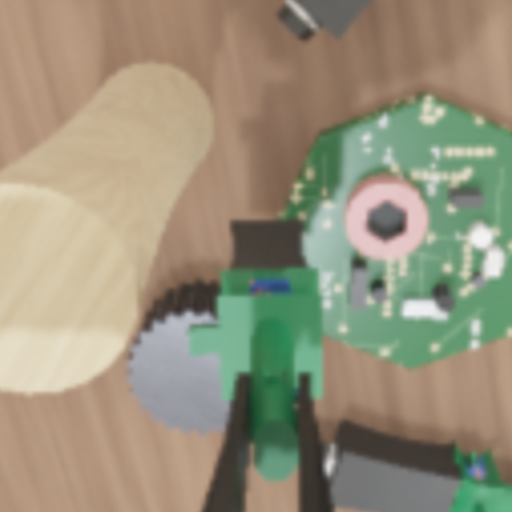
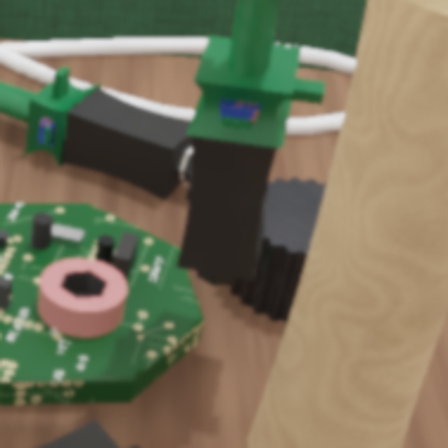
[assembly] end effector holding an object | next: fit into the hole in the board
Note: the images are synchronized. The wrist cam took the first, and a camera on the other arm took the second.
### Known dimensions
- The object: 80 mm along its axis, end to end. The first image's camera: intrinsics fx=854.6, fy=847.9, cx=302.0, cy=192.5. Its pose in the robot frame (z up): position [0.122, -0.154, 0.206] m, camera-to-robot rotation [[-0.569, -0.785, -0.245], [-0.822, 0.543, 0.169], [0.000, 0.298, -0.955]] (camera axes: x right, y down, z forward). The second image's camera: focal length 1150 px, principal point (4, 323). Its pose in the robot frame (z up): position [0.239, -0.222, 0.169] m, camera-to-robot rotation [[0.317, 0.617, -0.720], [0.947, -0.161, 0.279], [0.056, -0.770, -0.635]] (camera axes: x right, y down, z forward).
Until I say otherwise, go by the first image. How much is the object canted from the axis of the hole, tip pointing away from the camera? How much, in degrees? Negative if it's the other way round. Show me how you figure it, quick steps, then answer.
Tip at (267, 246)
50 mm back along its center line: (271, 350)
If it were straight, that would be at (256, 348)
The difference has a component of 2.6 px farther from the camera
At about 5.16 px/mm, that's 2.6 / 5.16 = 0.5 mm
Its rear end leans asin(0.5 / 50) = 1° that way, so its tip points closer to the camera
Answer: -1

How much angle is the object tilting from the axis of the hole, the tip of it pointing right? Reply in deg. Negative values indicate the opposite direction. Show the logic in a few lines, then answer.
Tip at (267, 246)
50 mm back along its center line: (271, 350)
If it were straight, that would be at (256, 348)
The difference has a component of 15.0 px right
At about 5.75 px/mm, that's 15.0 / 5.75 = 2.6 mm
Its rear end leans asin(2.6 / 50) = 3° that way, so its tip points left
Answer: -3

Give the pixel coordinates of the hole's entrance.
(386, 221)

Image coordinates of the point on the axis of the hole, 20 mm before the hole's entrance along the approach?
(395, 252)

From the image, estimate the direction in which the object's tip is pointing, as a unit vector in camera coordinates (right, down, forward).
[-0.05, -0.30, 0.95]

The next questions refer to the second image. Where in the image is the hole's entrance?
(83, 284)

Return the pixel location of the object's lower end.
(217, 274)

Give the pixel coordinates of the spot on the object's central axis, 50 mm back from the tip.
(249, 59)

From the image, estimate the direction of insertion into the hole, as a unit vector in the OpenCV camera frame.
[-0.06, 0.77, 0.64]

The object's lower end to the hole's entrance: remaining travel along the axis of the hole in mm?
7.8 mm

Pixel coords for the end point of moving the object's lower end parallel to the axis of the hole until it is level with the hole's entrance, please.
(210, 302)

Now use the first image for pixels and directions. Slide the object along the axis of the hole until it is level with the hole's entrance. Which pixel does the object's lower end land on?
(268, 234)
